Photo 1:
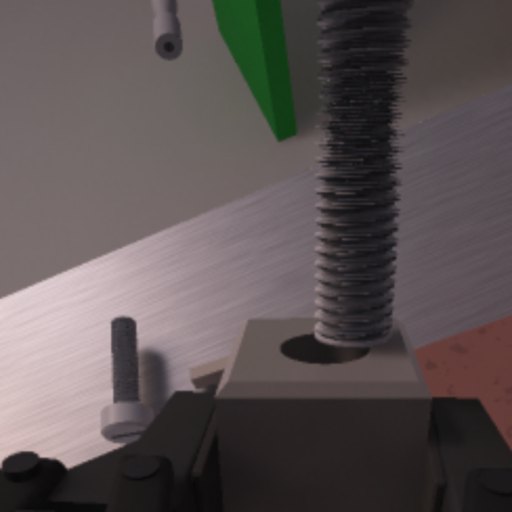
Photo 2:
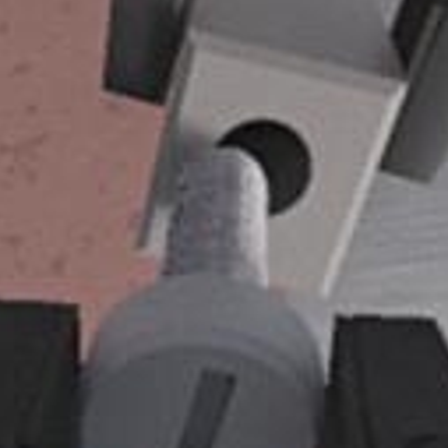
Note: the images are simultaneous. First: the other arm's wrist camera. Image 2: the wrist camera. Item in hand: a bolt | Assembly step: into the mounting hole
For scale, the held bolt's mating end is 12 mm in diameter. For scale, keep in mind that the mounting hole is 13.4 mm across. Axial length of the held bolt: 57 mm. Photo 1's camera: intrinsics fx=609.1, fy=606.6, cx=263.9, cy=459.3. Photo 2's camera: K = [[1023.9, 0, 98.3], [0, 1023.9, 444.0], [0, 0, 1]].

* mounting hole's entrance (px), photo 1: (324, 347)
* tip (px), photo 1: (352, 336)
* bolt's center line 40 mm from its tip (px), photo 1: (364, 15)
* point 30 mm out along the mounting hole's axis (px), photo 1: (329, 116)
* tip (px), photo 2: (220, 188)
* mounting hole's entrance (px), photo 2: (260, 169)
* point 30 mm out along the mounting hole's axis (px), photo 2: (258, 270)
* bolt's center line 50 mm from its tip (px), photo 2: (200, 401)
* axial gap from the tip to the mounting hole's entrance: 0.4 mm
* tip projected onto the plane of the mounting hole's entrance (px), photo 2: (220, 187)
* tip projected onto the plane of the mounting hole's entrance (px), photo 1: (352, 339)
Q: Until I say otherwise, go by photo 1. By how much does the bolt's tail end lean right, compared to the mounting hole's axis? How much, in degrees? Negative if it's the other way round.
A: 0
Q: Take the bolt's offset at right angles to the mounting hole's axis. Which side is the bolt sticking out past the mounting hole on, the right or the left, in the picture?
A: right
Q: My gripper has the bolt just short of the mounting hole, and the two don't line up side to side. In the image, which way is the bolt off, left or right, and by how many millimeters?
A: Right, 4.1 mm
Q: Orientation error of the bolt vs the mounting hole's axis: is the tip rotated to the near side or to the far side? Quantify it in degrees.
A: near side, 1 deg
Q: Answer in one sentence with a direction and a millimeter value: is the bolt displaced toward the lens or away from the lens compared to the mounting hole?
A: It is displaced 3.7 mm away from the lens.
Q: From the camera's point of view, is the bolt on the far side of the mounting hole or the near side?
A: The far side
